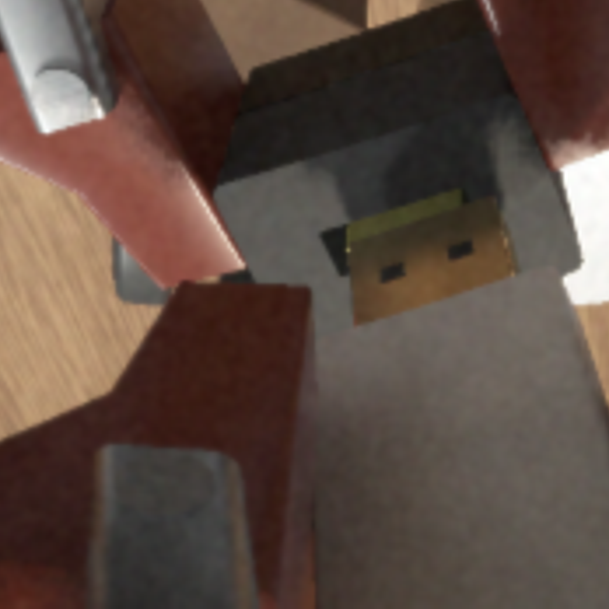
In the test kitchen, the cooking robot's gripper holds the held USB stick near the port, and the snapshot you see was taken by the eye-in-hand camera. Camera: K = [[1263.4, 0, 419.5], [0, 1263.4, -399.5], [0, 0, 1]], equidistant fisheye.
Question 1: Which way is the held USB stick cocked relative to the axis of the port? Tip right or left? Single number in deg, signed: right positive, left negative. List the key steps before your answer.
Tip at [429, 238]
30 mm back along its center line: [478, 524]
If it were straight, that would be at [438, 497]
The difference has a component of 40.2 px right
At about 17.49 px/mm, that's 40.2 / 17.49 = 2.3 mm
Its rear end leans asin(2.3 / 30) = 4° that way, so its tip points left
=> -4
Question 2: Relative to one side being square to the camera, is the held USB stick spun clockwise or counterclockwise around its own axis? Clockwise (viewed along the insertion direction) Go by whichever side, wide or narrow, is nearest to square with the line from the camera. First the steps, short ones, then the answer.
Across its tip, its midline runs from [356, 262] to [502, 213]
Square to the camera, that would run from [352, 249] to [506, 226]
So it's rolled about 13° counterclockwise
=> counterclockwise
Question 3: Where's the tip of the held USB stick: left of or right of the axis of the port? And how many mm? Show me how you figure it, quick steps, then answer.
Tip at [429, 238], port at [400, 233]
Gap along the axis ≈ 2.0 mm
Pushed straight in, it lands at [428, 226]
Its miss has a component of 28.4 px right
Scale that way ≈ 12.72 px/mm
Offset = 28.4 / 12.72 = 2.2 mm
=> right, 2.2 mm
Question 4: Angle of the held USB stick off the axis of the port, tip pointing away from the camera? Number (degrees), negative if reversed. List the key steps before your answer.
Tip at [429, 238]
30 mm back along its center line: [478, 524]
If it were straight, that would be at [438, 497]
The difference has a component of 30.9 px away from the camera
At about 11.48 px/mm, that's 30.9 / 11.48 = 2.7 mm
Its rear end leans asin(2.7 / 30) = 5° that way, so its tip points toward the camera
=> -5
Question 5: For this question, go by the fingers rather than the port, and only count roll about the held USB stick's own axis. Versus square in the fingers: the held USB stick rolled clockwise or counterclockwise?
counterclockwise
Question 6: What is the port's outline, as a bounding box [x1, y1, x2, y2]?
[317, 186, 484, 278]
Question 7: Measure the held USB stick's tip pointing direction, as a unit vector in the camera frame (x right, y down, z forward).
[-0.09, -0.14, 0.99]
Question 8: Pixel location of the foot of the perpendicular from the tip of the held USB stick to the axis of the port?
[400, 246]
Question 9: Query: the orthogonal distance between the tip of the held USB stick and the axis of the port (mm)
2.3 mm
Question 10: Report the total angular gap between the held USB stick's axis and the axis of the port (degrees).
7°
